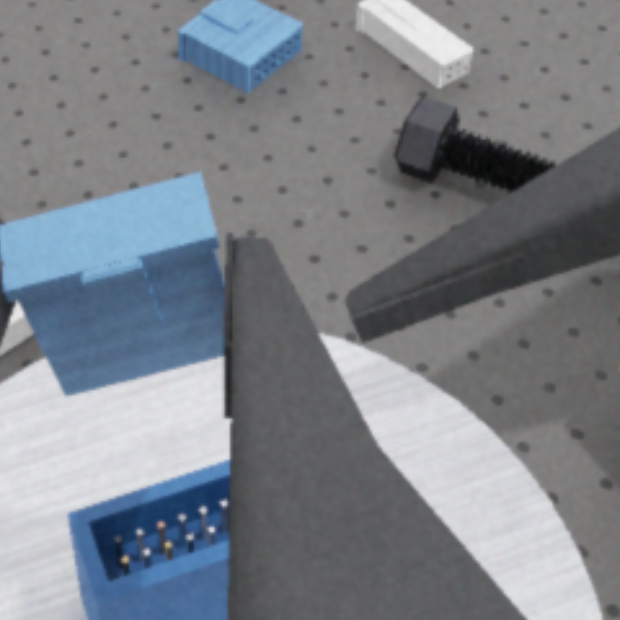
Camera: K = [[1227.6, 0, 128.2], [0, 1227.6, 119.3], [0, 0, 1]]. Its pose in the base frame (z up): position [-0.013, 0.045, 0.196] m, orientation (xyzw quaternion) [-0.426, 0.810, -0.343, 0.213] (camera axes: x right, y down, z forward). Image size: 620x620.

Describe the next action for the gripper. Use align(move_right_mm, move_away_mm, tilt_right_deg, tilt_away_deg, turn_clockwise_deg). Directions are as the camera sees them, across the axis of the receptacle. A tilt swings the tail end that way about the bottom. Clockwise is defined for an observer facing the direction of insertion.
align(2.0, -5.2, 10, 3, -11)

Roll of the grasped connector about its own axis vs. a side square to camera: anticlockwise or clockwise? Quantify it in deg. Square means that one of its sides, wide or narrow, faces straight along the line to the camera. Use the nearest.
9° clockwise

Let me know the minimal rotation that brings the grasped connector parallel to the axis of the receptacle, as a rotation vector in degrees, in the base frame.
[10, -3, 0]

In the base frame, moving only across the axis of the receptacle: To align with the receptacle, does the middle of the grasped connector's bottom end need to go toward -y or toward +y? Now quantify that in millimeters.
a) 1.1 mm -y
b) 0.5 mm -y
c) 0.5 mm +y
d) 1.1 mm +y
d

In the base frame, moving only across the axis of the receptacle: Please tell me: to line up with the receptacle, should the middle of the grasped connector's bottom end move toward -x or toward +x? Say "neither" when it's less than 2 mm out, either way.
-x

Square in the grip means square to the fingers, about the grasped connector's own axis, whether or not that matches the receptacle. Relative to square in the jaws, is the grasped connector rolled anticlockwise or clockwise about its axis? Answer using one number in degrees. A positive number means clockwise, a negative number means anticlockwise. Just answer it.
-12

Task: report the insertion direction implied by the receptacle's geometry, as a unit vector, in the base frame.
[0.00, 0.00, -1.00]

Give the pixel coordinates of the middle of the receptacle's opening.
(175, 525)

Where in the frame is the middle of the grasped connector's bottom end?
(148, 345)

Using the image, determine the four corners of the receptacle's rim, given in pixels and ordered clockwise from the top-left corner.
(87, 522), (237, 471), (263, 528), (108, 581)

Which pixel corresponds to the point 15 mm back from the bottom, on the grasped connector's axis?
(119, 269)

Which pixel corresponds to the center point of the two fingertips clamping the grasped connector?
(121, 262)

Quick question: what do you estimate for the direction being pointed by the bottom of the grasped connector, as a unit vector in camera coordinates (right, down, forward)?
[0.23, 0.68, 0.70]

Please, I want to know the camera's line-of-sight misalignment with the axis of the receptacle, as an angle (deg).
29

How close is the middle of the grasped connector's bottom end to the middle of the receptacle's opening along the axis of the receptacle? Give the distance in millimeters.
31.6 mm

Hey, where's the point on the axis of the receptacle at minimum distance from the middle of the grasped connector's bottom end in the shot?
(167, 381)

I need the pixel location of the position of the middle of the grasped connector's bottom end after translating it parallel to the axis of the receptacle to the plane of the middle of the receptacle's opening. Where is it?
(158, 490)

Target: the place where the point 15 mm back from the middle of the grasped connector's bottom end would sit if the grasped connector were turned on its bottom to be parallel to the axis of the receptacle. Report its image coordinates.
(143, 261)

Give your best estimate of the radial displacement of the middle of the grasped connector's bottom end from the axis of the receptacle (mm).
5.6
